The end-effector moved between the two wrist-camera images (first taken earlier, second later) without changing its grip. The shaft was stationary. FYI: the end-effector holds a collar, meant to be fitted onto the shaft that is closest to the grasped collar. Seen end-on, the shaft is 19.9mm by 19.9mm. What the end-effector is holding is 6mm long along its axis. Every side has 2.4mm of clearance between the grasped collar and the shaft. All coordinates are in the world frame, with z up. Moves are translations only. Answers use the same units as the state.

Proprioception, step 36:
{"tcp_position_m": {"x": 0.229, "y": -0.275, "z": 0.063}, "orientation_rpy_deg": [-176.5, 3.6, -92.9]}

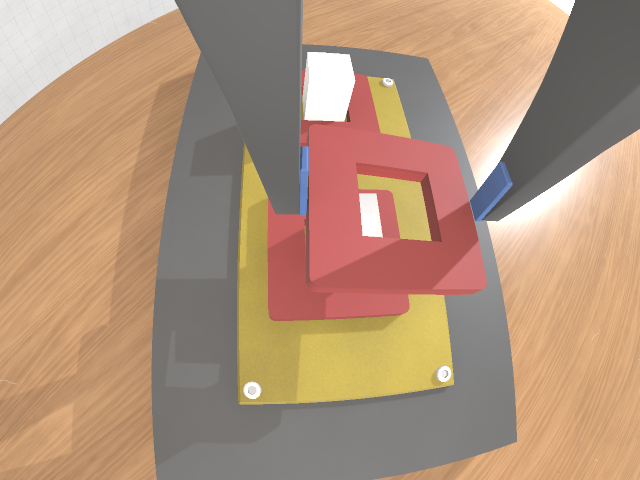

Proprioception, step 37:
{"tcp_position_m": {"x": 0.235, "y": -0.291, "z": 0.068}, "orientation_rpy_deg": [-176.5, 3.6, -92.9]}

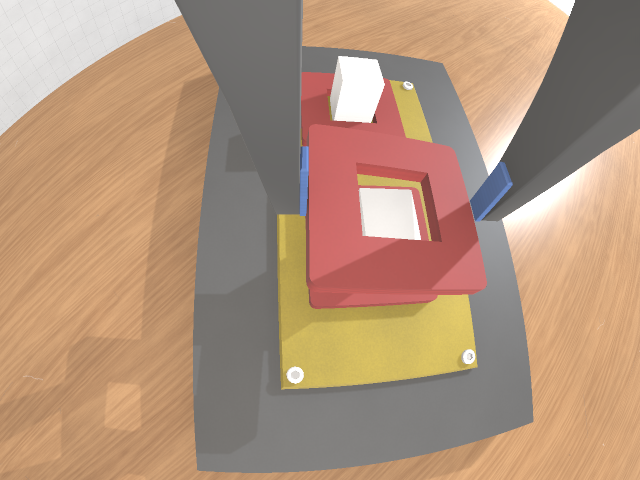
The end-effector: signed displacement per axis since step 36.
{"x": 0.006, "y": -0.016, "z": 0.005}

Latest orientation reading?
[-176.5, 3.6, -92.9]

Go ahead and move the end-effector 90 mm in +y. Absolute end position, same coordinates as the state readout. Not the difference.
{"x": 0.235, "y": -0.201, "z": 0.068}
